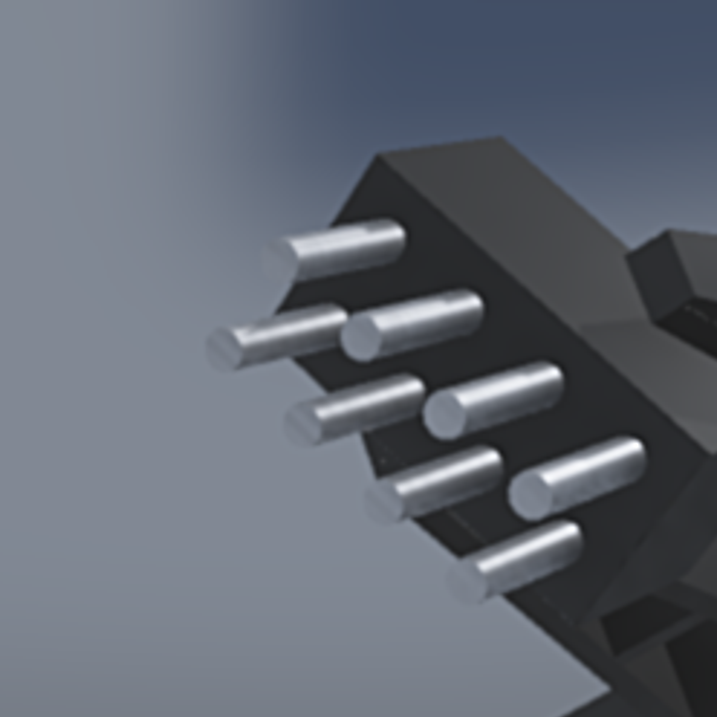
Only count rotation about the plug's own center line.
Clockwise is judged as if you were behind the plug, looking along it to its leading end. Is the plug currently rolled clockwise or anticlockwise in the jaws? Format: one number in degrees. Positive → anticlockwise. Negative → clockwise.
-20
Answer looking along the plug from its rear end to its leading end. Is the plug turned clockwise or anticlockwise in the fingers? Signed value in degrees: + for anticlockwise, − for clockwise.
-20
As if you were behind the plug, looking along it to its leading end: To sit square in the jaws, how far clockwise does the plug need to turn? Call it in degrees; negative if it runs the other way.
-20
